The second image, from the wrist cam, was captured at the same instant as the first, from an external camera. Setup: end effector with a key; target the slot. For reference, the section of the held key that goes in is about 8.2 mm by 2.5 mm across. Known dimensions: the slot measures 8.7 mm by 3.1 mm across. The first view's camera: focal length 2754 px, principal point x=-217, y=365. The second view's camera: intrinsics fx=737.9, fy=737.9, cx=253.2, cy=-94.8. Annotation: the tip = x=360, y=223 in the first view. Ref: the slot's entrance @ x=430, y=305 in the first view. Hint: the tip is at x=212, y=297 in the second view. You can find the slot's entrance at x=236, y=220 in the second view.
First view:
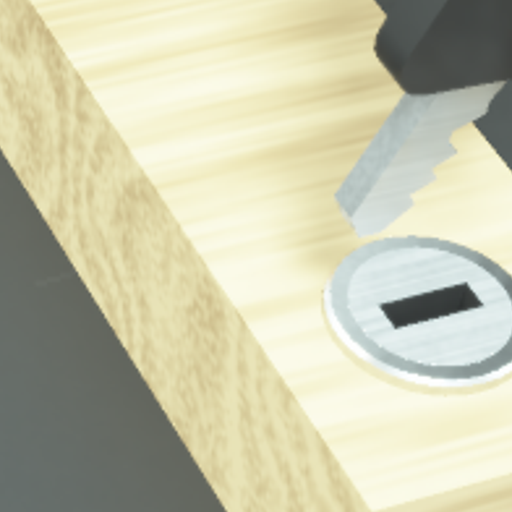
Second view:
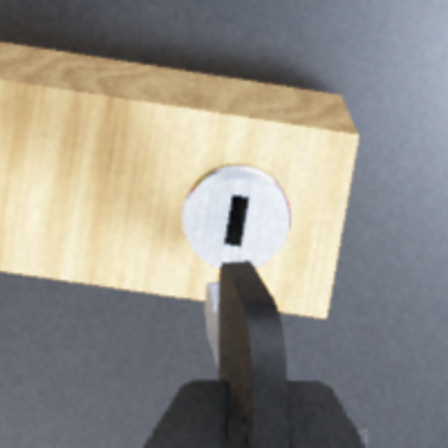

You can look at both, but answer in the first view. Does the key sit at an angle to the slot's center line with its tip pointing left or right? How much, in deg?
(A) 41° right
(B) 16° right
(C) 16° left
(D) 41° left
C
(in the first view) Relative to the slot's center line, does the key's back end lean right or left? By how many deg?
right, 16°
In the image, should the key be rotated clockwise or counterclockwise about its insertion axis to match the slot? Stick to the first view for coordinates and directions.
clockwise
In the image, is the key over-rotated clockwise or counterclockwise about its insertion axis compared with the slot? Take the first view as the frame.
counterclockwise
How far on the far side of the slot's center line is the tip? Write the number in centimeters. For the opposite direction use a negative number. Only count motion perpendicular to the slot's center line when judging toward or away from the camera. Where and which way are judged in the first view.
-0.30
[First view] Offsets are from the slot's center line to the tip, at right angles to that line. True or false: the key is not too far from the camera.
True
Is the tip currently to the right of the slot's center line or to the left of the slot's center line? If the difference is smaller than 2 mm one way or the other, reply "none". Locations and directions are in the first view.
left
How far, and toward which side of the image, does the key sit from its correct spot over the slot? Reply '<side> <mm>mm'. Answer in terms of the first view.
left 7.4mm
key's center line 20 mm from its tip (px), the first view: x=482, y=52
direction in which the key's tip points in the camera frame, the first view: [-0.32, 0.63, 0.71]
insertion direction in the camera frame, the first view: [-0.04, 0.69, 0.73]
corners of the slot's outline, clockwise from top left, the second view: x=231, y=193, x=250, y=196, x=241, y=247, x=223, y=244
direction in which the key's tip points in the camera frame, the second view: [-0.19, 0.16, 0.97]
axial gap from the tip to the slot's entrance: 0.97 cm
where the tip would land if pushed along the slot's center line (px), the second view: x=214, y=262
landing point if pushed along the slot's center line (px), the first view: x=338, y=306
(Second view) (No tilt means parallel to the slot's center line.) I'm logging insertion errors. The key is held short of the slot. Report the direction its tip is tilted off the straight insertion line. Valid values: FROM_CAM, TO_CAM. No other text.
FROM_CAM
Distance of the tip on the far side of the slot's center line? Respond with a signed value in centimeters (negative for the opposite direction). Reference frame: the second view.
0.72
